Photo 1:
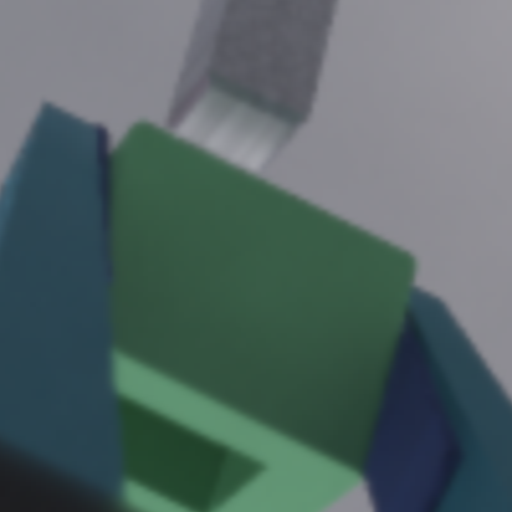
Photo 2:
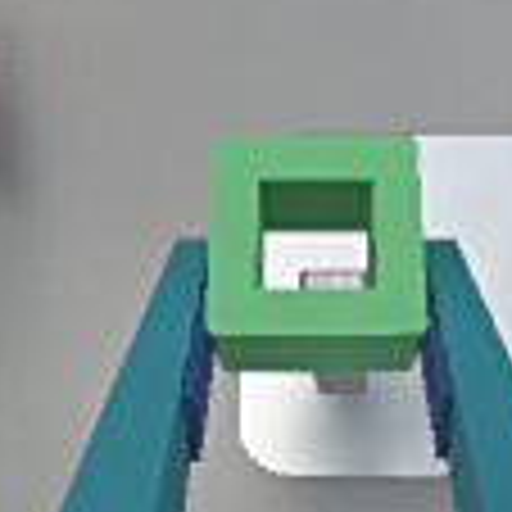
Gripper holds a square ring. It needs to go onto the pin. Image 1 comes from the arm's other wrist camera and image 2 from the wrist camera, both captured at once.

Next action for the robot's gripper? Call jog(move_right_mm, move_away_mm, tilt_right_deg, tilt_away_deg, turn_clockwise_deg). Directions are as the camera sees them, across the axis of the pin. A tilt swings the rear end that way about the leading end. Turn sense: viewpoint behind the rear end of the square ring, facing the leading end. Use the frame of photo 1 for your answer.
jog(-1.6, -0.7, 4, -5, 1)
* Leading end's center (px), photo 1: [226, 245]
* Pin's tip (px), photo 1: [234, 129]
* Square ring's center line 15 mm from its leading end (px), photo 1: [163, 435]
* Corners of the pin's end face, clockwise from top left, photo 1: [210, 87], [294, 126], [256, 170], [175, 132]
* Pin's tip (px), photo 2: [333, 300]
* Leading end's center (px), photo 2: [316, 282]
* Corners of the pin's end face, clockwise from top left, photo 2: [305, 273], [361, 273], [361, 328], [305, 328]
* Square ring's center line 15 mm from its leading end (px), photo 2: [316, 236]
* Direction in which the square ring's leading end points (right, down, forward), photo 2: [-0.08, 0.47, 0.88]
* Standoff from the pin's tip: 9.5 mm
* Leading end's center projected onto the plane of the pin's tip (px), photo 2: [319, 299]
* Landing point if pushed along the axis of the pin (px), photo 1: [253, 140]
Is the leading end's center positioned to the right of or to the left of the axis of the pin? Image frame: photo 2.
Left
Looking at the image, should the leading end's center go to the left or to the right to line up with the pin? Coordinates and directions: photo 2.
Right
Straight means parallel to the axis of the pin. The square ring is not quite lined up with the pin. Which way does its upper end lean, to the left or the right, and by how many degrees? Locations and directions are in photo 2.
To the right, 2°
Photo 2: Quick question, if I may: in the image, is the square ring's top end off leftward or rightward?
It is off 2° rightward.
